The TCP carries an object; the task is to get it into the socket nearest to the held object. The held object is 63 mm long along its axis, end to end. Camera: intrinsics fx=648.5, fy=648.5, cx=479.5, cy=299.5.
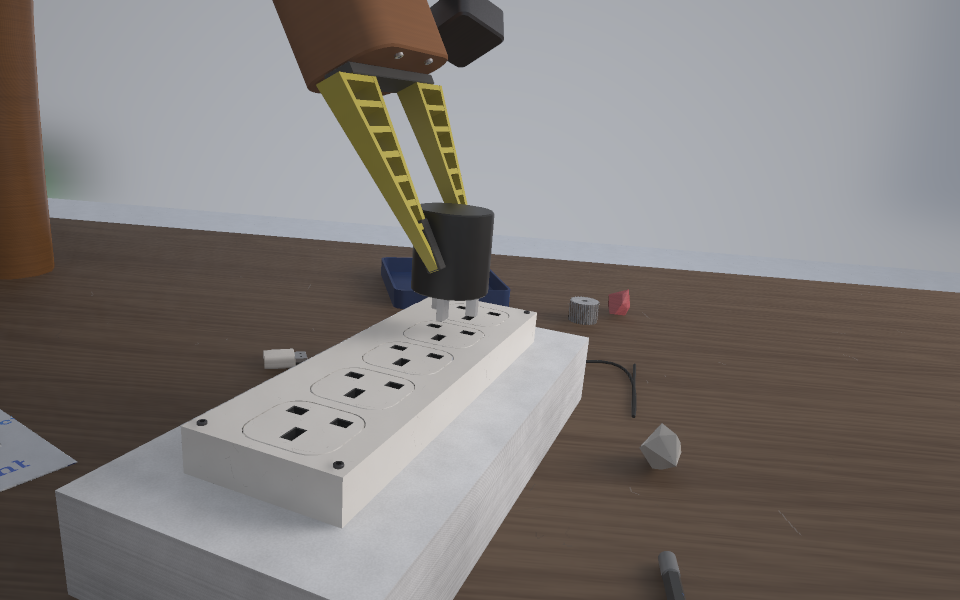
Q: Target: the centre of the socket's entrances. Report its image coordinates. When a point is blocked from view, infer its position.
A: (444, 333)
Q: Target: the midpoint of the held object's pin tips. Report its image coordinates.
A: (447, 316)
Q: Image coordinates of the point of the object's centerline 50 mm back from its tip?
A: (453, 232)
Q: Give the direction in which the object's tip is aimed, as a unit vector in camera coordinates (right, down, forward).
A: [-0.08, 0.96, 0.29]
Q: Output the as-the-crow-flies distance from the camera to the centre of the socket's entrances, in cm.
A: 38.2 cm
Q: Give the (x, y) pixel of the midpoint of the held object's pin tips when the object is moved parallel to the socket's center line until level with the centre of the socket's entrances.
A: (446, 333)
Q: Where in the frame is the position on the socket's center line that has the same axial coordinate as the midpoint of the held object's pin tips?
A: (445, 316)
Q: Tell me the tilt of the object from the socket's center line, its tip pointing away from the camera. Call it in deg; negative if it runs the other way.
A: 0
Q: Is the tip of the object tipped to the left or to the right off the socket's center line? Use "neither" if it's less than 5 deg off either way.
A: neither
